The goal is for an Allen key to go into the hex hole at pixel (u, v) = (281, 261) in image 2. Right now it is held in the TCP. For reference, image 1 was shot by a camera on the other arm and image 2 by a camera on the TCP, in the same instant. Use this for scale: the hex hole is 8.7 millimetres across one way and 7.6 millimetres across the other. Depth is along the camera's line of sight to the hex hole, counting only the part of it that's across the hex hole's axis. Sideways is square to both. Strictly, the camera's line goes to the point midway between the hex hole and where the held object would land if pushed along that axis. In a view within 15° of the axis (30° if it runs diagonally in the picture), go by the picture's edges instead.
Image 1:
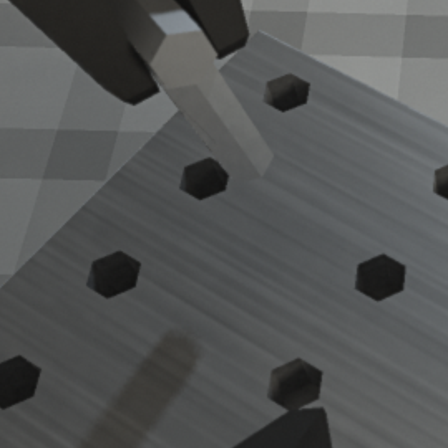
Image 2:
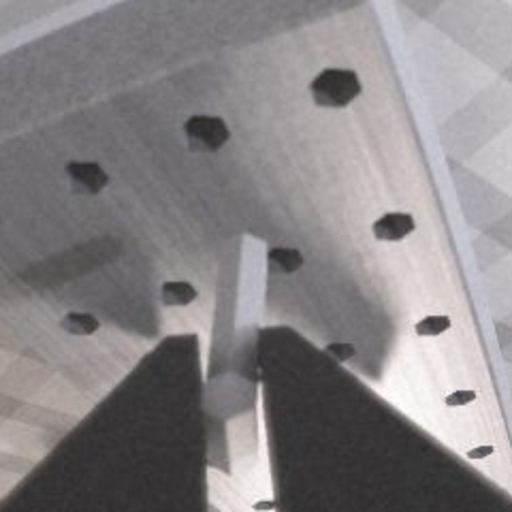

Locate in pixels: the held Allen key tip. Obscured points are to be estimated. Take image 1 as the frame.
x=249, y=163
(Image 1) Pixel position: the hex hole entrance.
x=380, y=277
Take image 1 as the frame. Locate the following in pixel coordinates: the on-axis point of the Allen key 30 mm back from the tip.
x=142, y=12
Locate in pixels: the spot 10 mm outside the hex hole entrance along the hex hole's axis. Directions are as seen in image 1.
x=371, y=242
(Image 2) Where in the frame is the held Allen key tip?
x=244, y=248
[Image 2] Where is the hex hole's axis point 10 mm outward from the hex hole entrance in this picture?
x=287, y=305
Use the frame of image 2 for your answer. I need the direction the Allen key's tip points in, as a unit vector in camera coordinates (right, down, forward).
[0.08, -0.75, 0.66]
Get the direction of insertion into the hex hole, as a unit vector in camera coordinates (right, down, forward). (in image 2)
[-0.06, -0.80, 0.60]
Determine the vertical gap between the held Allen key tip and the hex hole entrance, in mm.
13.2 mm
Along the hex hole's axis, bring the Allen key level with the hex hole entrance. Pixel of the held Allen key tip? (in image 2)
x=238, y=187
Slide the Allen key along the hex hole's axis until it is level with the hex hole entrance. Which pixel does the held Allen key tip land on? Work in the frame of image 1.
x=270, y=214
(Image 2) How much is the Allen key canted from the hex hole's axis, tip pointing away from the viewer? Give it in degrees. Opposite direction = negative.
5
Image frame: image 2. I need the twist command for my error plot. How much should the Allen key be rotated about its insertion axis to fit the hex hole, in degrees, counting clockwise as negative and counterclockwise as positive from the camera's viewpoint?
19°
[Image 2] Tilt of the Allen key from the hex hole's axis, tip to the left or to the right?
right
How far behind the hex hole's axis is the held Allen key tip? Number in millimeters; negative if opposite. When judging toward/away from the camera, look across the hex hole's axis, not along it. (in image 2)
-20.8
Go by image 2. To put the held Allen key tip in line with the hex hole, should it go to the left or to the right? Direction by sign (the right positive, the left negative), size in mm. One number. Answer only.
5.9
